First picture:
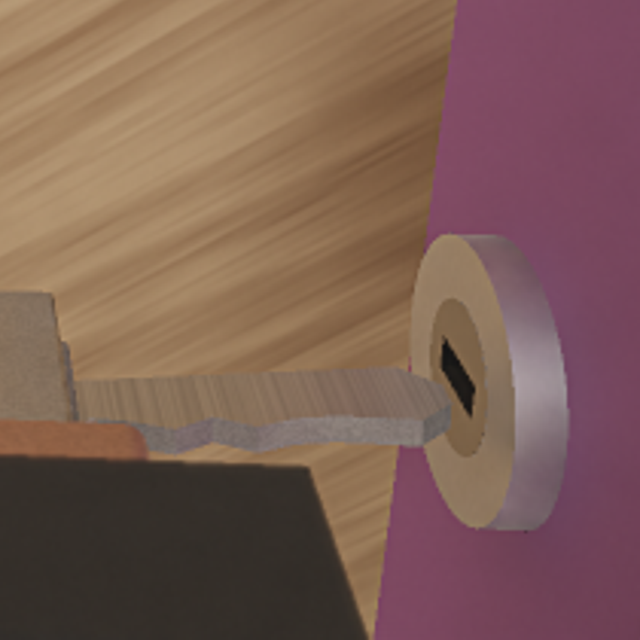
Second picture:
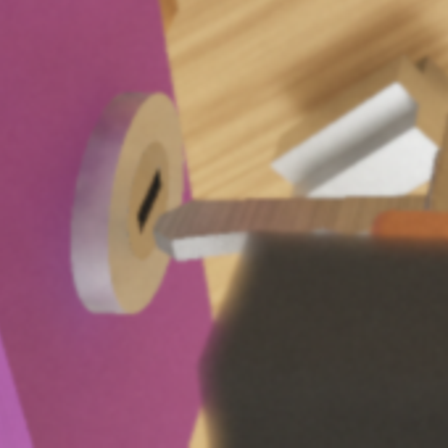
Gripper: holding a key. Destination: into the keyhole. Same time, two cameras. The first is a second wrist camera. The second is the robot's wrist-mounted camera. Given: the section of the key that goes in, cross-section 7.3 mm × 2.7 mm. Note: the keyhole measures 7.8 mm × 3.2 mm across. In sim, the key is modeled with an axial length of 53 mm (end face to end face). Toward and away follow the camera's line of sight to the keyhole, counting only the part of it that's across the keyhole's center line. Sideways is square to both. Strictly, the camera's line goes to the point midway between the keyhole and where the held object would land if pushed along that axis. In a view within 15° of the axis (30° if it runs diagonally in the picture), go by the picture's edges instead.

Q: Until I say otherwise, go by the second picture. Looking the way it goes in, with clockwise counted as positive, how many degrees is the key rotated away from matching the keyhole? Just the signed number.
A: +4.8
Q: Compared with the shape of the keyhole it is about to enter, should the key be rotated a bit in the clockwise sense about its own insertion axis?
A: No
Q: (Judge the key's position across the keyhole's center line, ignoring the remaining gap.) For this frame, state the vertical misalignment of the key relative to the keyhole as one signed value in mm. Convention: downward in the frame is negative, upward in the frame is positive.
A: -3.5 mm
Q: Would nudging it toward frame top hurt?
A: No
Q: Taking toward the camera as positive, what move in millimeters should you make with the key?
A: -3.2 mm
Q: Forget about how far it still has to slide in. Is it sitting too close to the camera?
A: Yes
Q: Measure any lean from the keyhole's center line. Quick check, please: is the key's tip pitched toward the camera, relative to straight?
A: No
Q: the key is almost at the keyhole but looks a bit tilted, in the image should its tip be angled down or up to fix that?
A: its tip should be angled up.
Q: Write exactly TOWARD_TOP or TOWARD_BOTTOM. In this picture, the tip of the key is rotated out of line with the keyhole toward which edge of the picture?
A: TOWARD_BOTTOM
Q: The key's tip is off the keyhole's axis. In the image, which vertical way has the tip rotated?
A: Down
